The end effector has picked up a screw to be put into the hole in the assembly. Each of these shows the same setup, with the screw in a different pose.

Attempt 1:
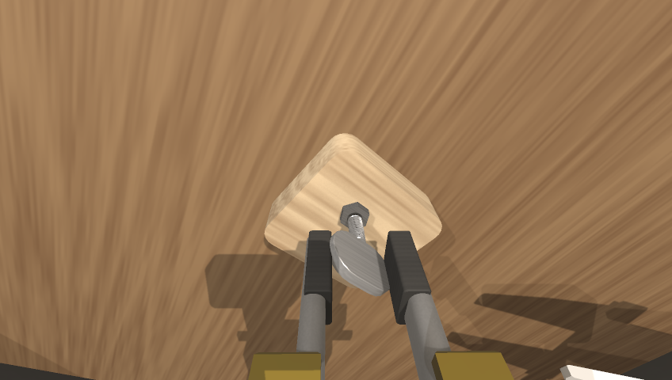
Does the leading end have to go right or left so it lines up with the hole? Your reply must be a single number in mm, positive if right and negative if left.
0.0
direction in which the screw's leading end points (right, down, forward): [-0.02, -0.54, 0.84]
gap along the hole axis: 1.4 mm

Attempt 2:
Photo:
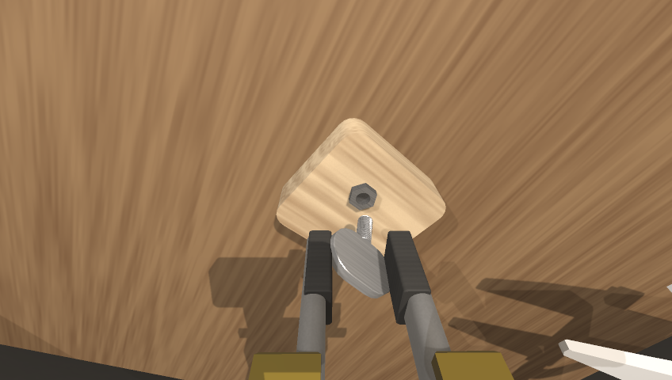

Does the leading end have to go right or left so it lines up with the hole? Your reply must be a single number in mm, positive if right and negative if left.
0.7
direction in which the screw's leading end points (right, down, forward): [0.16, -0.54, 0.83]
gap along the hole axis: 13.7 mm

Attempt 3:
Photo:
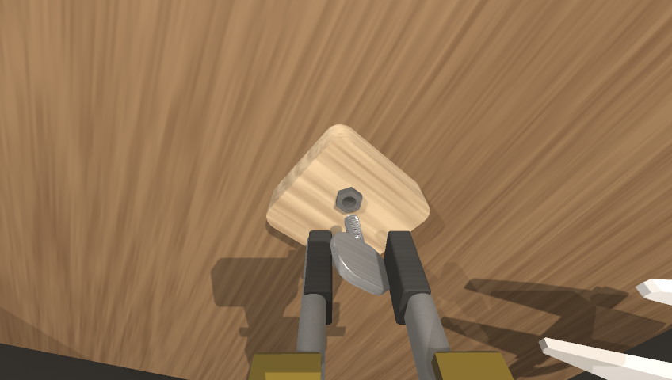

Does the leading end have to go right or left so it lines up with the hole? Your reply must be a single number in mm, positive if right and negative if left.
-0.2
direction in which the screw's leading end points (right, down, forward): [-0.10, -0.56, 0.82]
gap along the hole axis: 17.4 mm

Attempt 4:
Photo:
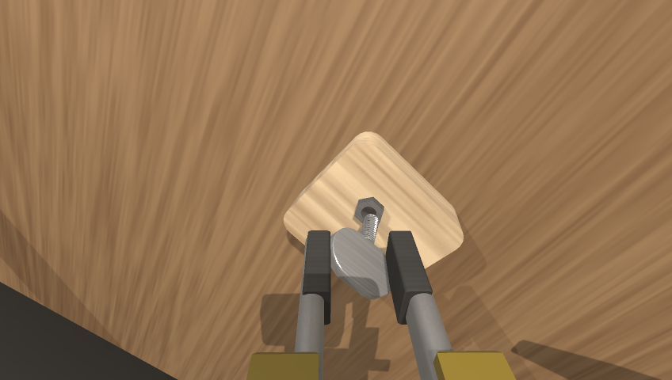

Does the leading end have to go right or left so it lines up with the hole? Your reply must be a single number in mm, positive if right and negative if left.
-2.3
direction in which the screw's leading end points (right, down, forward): [0.27, -0.57, 0.78]
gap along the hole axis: 2.9 mm

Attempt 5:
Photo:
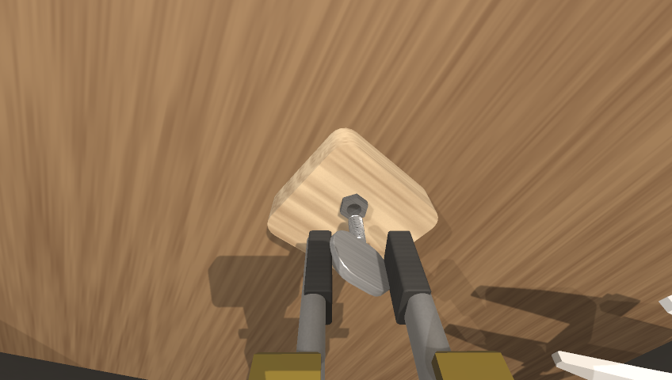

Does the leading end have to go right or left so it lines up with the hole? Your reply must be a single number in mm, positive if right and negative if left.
0.0
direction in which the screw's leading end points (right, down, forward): [-0.01, -0.54, 0.84]
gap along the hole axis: 9.1 mm

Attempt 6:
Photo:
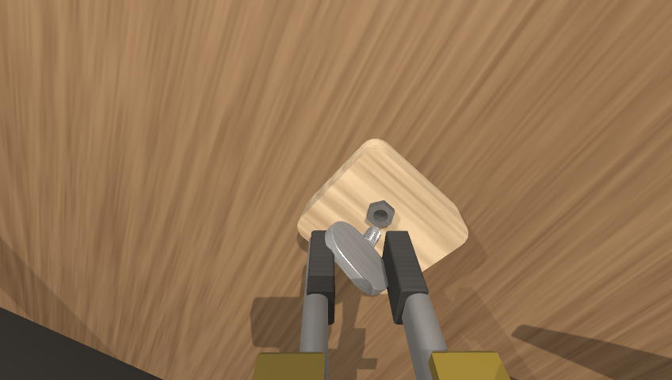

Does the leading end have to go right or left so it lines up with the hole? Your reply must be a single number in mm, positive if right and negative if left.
3.3
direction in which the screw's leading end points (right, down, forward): [0.38, -0.21, 0.90]
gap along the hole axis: 13.0 mm

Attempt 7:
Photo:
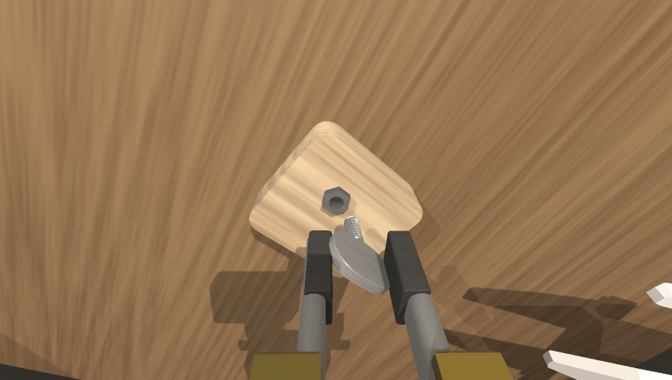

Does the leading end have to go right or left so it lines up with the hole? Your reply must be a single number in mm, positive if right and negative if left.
-7.2
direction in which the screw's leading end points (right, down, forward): [-0.09, -0.50, 0.86]
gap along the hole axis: 9.2 mm
